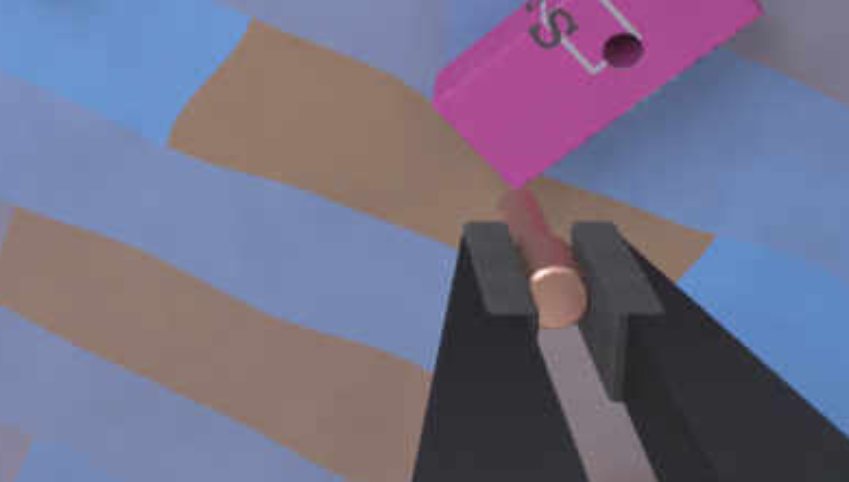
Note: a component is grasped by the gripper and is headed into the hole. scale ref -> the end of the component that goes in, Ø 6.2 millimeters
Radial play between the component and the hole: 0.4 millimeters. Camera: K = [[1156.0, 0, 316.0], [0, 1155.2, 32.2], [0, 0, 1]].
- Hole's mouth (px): (623, 52)
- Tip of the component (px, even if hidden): (517, 205)
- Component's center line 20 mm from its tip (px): (541, 264)
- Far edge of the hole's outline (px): (625, 70)
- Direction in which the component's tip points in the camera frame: [0.00, -0.26, 0.96]
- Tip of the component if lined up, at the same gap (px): (642, 146)
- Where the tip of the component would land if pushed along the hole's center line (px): (518, 105)
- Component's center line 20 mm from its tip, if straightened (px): (516, 278)
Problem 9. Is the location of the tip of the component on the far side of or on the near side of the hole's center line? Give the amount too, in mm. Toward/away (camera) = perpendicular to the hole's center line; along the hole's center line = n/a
9 mm to the far side
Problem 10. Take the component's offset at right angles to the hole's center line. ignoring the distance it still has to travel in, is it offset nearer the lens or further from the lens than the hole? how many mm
further from the lens, 9 mm
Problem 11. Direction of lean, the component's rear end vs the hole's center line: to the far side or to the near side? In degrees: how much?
6 degrees to the near side
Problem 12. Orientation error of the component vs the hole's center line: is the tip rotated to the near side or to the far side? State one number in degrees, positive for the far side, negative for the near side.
6
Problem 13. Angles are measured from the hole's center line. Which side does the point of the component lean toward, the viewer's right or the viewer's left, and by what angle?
The viewer's left, 10°
